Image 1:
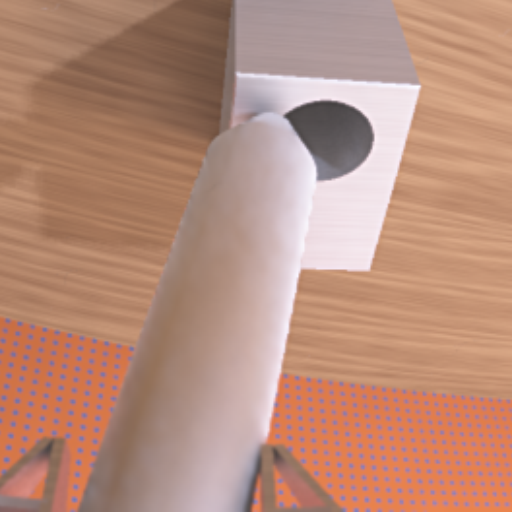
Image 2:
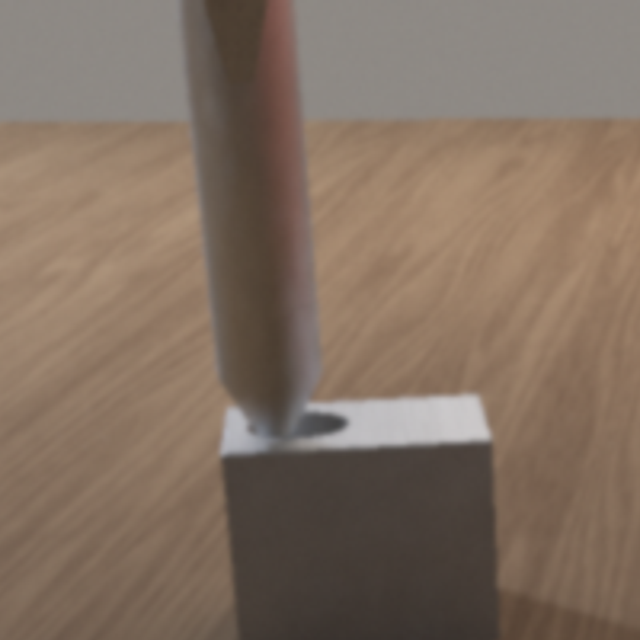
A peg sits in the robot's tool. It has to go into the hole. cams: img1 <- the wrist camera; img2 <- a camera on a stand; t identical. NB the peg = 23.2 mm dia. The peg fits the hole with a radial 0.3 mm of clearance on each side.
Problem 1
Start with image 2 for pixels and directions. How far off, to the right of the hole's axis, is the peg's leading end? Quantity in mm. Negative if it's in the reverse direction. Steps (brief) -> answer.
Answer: Leading end at (275, 428), hole at (298, 425)
Gap along the axis ≈ 2.8 mm
Pushed straight in, it lands at (276, 440)
Its miss has a component of 23.2 px left
Scale that way ≈ 4.4 px/mm
Offset = 23.2 / 4.4 = 5.3 mm
So: -5.3

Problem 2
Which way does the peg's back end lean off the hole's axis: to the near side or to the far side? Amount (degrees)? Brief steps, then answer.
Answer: If it were straight, the peg would be seen about 75° from end-on
It's seen about 63° from end-on
Its back end leans 75 - 63 = 12° to the near side, so its leading end points to the far side
So: 12 degrees to the near side

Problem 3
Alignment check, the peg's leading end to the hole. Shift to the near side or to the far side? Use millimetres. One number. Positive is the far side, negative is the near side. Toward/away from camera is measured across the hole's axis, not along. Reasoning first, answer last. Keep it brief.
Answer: Image 2: leading end at (275, 428), hole at (298, 425)
Image 1: leading end at (271, 129), hole at (322, 142)
Let g be the gap along the axis, d the offset away from image 2's camera, and s the offset to the right in image 2
s ≈ -5.3 mm
In image 2 it looks -0.5 mm out along the axis: 0.97 g + 0.26 d = -0.5
In image 1 it looks -10.6 mm across the axis (right is positive): 0.97 d - 0.23 s = -10.6
Solving: g = 2.8 mm, d = -12.2 mm
So: 12.2
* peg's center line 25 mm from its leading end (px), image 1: (250, 207)
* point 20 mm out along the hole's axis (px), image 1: (330, 203)
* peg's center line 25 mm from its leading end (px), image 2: (265, 325)
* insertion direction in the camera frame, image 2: [0.02, 0.91, 0.42]
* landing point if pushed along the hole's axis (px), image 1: (270, 121)

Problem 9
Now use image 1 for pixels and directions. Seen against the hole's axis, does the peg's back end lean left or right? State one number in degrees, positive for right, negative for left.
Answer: -11

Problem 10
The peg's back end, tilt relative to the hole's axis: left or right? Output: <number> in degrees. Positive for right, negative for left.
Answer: -11

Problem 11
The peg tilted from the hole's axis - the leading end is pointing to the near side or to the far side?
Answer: far side
